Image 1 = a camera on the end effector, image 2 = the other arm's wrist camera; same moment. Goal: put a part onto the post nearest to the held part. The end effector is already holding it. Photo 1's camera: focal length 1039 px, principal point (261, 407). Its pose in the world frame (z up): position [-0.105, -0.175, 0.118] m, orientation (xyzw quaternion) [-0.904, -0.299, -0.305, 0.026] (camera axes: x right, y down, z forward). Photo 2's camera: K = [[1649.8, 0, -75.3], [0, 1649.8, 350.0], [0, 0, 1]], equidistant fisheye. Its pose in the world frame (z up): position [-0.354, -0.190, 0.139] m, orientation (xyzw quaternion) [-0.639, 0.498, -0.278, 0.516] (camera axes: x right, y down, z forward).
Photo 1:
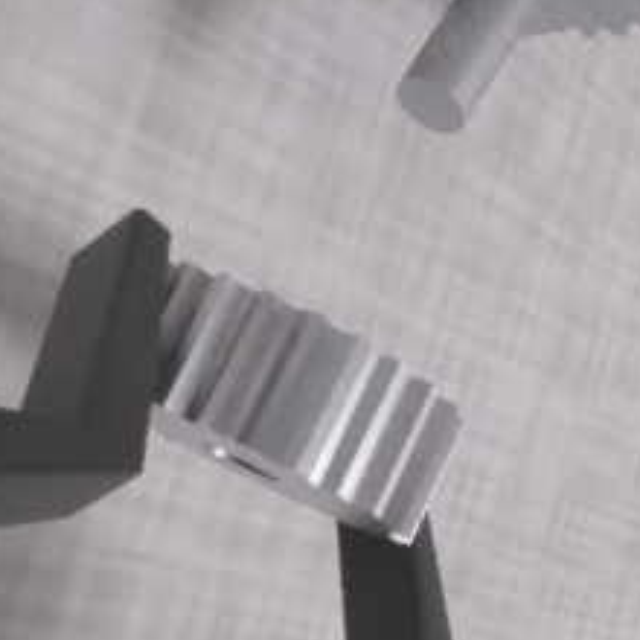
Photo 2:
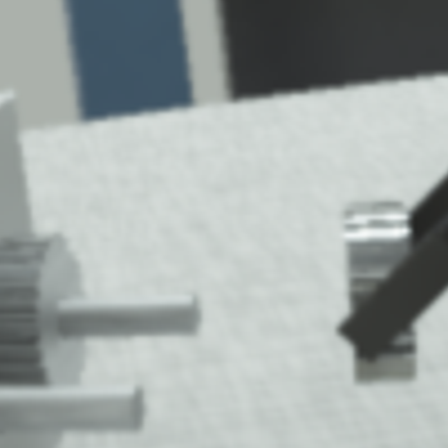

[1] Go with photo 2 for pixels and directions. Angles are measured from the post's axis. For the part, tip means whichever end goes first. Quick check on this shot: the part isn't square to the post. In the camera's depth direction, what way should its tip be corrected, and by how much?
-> Away from the camera, 8°
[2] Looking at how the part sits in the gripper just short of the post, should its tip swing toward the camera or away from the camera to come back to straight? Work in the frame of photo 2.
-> Its tip should swing 8° away from the camera.
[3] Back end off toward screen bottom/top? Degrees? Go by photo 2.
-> Toward screen top, 2°
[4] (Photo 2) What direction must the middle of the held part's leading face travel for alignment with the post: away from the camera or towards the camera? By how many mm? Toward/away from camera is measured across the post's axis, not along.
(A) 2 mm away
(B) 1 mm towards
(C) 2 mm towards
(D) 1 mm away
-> D
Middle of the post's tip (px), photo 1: (430, 106)
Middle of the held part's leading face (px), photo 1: (293, 349)
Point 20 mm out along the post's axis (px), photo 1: (330, 259)
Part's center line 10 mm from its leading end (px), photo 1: (246, 445)
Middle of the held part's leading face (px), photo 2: (348, 294)
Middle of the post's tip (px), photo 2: (196, 314)
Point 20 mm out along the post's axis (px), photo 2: (296, 311)
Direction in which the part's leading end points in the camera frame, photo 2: [-0.97, 0.06, 0.25]
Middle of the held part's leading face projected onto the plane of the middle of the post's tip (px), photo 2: (194, 300)
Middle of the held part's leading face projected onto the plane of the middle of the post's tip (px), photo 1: (450, 105)
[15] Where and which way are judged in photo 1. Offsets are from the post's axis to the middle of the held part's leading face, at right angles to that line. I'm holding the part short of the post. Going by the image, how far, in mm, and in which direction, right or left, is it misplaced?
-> 2 mm, right
